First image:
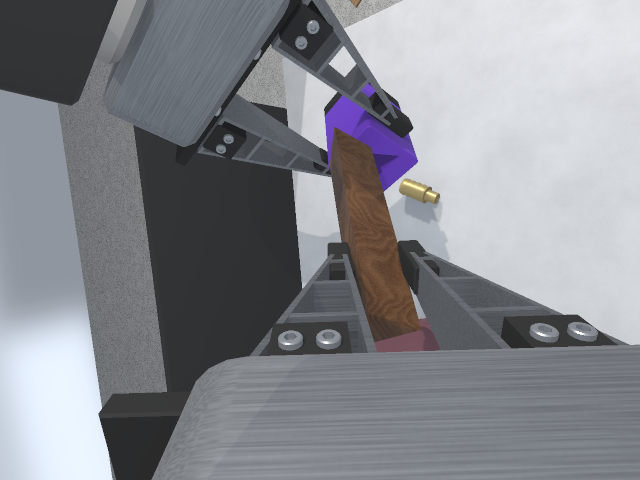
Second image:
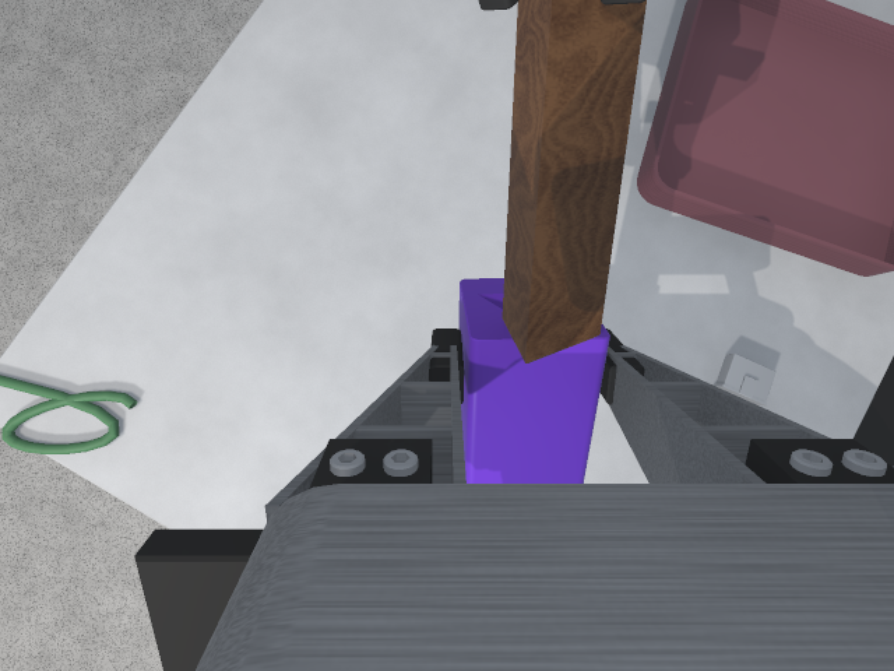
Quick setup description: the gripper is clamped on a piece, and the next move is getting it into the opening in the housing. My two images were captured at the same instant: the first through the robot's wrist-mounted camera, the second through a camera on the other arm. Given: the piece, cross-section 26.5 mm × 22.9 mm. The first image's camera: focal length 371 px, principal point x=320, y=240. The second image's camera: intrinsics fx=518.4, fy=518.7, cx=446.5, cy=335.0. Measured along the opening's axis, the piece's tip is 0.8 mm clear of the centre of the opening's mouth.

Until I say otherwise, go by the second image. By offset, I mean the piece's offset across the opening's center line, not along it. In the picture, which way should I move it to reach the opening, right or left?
left

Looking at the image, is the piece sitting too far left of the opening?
No

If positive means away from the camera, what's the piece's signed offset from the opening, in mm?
-22.9 mm

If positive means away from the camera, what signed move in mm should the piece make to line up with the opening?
+22.9 mm

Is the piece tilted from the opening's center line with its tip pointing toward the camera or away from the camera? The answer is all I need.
Toward

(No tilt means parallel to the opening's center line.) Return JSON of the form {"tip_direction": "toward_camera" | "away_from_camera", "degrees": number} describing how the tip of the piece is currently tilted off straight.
{"tip_direction": "toward_camera", "degrees": 3.2}

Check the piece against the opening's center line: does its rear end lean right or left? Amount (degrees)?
Left, 1.1 degrees

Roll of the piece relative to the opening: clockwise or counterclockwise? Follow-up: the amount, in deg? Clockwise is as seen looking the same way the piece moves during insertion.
Clockwise, 26.7 degrees

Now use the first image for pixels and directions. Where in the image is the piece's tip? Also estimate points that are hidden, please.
x=344, y=145

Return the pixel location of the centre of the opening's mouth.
x=373, y=164

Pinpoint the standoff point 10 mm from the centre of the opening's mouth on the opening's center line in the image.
x=375, y=175

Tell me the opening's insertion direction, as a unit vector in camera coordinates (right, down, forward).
[-0.03, -0.75, 0.66]

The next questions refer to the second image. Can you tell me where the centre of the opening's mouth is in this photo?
x=527, y=304

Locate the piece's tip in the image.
x=541, y=341

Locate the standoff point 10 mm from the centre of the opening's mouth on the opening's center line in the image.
x=530, y=273

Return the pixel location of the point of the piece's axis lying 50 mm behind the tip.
x=560, y=131

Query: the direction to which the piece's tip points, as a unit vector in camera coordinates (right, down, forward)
[0.00, 0.90, 0.43]

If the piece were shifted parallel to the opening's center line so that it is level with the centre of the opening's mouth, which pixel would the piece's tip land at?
x=541, y=343

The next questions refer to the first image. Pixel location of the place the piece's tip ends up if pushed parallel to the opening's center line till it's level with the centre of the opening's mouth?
x=344, y=144

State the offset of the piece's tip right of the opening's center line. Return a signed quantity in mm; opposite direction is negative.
-14.5
